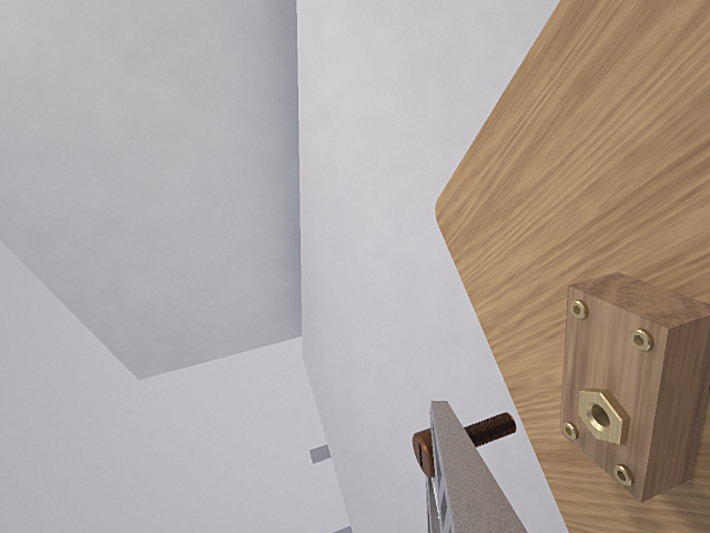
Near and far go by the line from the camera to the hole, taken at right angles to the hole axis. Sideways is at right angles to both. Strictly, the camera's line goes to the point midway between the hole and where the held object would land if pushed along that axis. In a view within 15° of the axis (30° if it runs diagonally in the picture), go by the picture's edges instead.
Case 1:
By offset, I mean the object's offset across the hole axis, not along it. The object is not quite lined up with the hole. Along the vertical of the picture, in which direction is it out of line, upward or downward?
Upward

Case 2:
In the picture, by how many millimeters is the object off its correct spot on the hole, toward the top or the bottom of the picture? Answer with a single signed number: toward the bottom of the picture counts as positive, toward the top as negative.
-7 mm

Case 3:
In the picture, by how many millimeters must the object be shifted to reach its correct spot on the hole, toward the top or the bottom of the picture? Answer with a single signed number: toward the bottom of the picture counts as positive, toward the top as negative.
+7 mm
